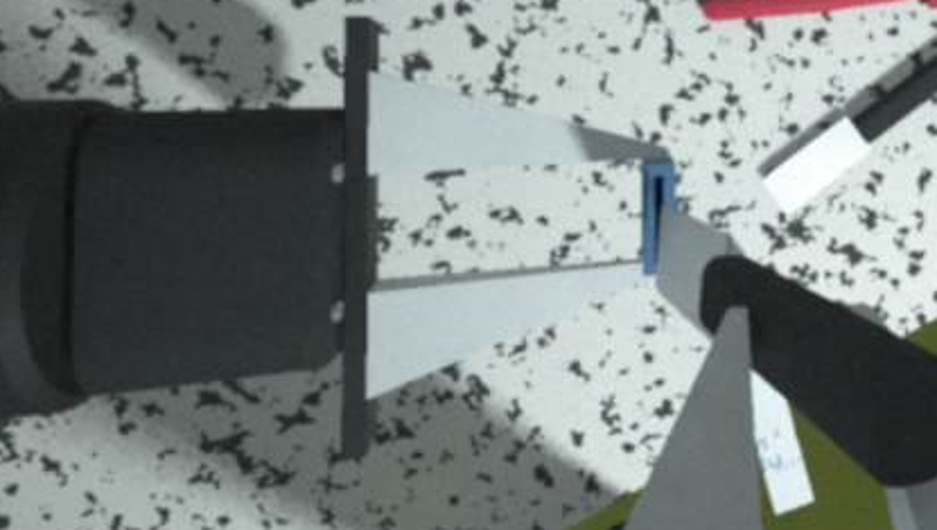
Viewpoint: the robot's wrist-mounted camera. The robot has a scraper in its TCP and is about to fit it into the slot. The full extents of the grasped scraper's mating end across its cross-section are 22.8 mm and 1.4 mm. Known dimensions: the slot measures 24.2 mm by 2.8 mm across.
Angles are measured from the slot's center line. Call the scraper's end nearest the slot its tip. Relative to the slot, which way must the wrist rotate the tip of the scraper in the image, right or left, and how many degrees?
Right, 13 degrees
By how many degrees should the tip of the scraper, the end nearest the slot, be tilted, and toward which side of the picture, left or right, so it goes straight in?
13° to the right
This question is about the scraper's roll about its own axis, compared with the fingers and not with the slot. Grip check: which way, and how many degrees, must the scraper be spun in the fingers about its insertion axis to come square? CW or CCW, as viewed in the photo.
CCW 6°
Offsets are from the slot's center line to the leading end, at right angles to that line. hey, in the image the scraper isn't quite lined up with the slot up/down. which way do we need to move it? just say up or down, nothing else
up
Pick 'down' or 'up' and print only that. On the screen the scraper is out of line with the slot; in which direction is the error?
down
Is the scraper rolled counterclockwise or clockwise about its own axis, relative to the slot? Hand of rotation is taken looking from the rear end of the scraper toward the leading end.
clockwise
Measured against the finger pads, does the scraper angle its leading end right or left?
left
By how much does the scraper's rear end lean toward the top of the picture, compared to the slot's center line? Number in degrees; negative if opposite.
+1
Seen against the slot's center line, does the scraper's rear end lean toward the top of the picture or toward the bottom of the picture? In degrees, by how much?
up, 1 degree
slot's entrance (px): (659, 219)
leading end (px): (659, 245)
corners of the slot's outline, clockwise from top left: (653, 176), (664, 175), (665, 262), (654, 263)
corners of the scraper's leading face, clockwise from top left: (661, 207), (664, 207), (657, 284), (654, 284)
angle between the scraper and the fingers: 29 degrees
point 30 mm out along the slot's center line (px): (663, 240)
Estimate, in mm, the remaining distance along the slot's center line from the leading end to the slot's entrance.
Hard to tell from nearly end-on: probably 0 to 22 mm. A look from the side would settle it.
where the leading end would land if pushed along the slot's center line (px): (658, 242)
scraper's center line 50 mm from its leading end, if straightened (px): (667, 295)
